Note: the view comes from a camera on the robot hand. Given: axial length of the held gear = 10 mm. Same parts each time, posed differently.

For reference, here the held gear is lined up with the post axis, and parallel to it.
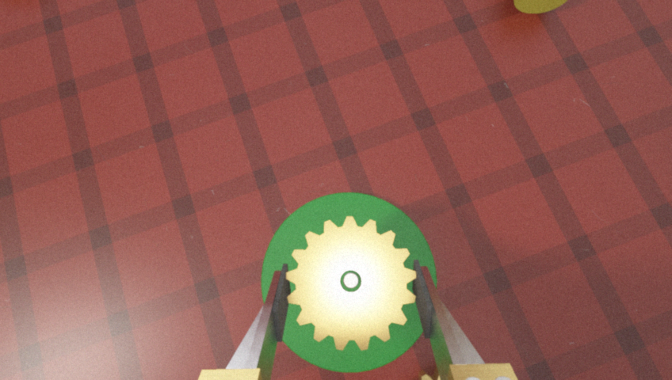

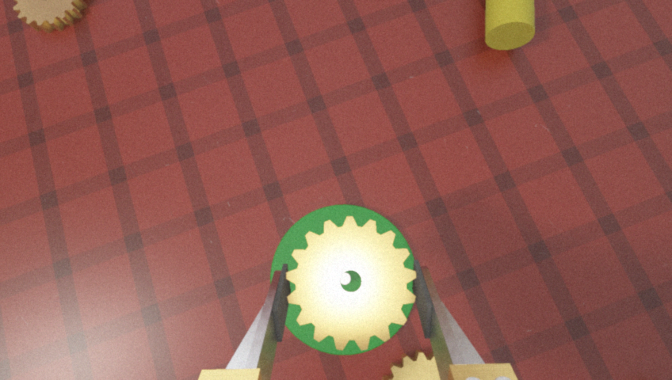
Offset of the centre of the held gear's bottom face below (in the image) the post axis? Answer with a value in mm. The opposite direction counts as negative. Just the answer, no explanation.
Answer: 1
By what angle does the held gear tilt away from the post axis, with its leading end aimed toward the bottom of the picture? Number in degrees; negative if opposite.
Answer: 0
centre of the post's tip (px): x=344, y=278

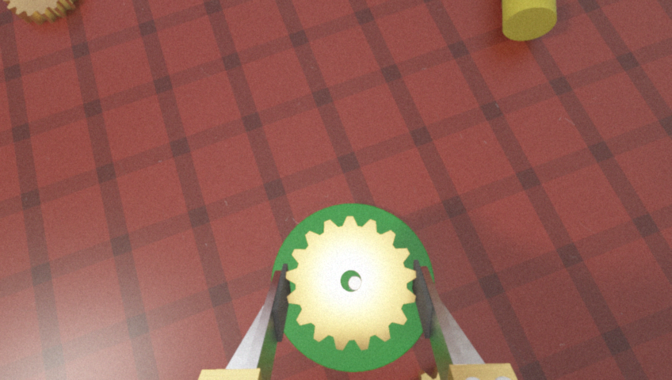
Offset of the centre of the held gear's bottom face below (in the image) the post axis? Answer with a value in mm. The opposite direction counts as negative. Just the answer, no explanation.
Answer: 0
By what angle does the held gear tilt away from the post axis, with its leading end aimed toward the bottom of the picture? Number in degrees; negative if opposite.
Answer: -2
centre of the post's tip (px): x=355, y=283

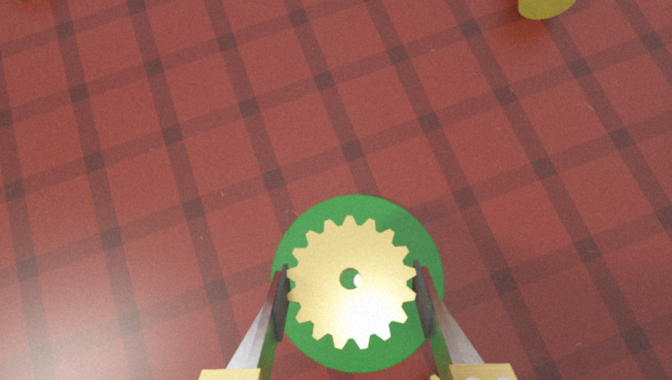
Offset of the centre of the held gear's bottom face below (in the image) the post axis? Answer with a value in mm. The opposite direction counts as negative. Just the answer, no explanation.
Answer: 0
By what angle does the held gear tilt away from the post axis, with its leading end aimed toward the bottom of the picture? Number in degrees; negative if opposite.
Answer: 6
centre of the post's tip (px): x=360, y=280

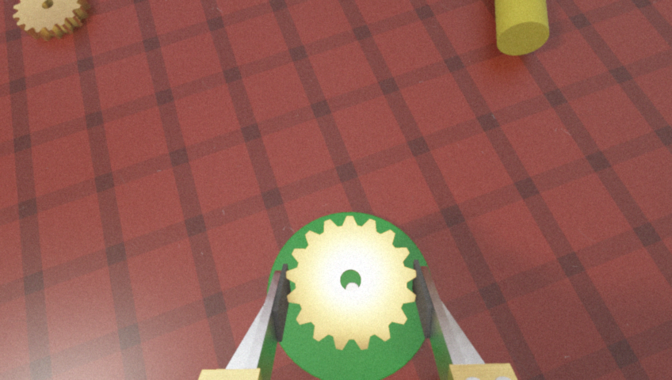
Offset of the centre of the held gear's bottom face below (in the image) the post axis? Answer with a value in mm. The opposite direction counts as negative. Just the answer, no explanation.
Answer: -2
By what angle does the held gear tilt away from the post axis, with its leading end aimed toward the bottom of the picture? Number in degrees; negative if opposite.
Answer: -4
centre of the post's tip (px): x=352, y=289

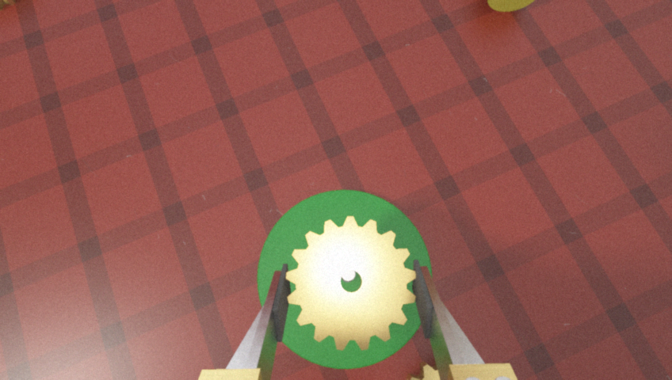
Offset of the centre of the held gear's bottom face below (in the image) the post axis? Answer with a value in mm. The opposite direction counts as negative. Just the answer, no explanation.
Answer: 3
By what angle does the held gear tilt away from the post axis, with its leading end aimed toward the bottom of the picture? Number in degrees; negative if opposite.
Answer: -2
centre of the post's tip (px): x=348, y=273

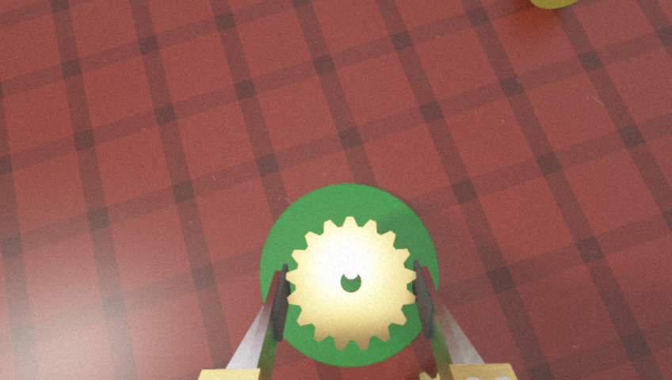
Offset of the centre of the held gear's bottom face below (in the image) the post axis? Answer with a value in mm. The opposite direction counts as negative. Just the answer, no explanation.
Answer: 4
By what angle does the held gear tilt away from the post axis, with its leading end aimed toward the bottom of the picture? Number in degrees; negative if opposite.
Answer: -2
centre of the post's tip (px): x=350, y=271

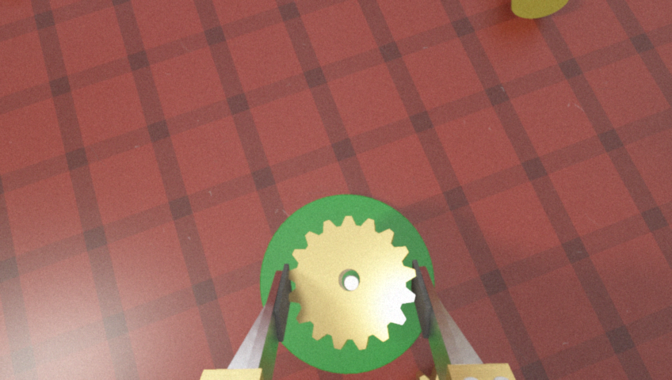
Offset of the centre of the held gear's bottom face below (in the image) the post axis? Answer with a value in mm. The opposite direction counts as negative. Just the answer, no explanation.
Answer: -1
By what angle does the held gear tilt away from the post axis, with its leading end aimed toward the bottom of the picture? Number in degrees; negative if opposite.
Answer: 4
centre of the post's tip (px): x=351, y=283
